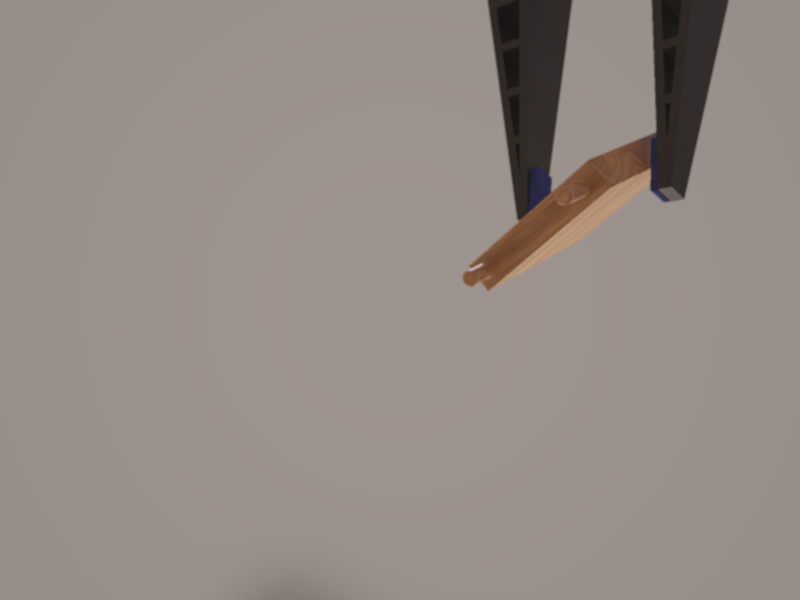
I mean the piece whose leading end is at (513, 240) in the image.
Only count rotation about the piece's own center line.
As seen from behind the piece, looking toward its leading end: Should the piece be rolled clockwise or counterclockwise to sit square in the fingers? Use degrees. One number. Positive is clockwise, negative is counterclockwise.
-26

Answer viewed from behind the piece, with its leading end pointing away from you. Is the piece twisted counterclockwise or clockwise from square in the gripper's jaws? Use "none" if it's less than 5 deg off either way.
Clockwise

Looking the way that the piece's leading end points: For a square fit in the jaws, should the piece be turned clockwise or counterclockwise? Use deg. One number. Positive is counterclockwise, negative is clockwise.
26

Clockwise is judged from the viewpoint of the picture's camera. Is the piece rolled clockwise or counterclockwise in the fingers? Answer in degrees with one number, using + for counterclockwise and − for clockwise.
26
